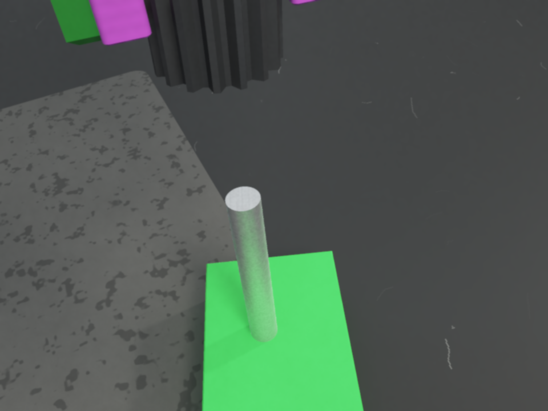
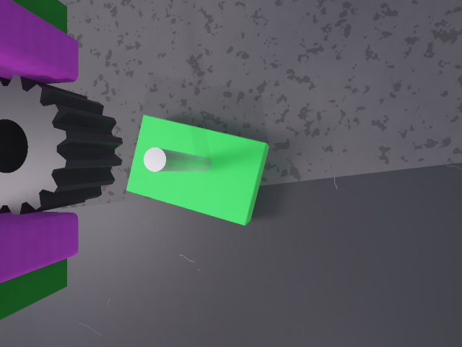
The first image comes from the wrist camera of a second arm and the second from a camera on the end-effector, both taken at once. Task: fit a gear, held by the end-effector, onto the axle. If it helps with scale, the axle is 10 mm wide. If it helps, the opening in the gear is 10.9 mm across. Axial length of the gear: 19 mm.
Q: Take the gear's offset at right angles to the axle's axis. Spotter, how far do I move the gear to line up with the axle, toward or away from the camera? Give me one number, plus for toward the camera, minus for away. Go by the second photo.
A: +1.0 mm
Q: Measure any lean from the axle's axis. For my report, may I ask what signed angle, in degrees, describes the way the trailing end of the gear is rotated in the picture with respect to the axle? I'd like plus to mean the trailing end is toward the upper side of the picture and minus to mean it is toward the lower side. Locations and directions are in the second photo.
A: -3°
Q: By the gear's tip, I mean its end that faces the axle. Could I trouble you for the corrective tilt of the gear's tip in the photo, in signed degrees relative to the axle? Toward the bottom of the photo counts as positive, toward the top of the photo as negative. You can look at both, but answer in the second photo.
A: +3°
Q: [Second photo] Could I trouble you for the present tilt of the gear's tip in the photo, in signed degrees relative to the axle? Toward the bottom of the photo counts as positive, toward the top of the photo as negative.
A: -3°
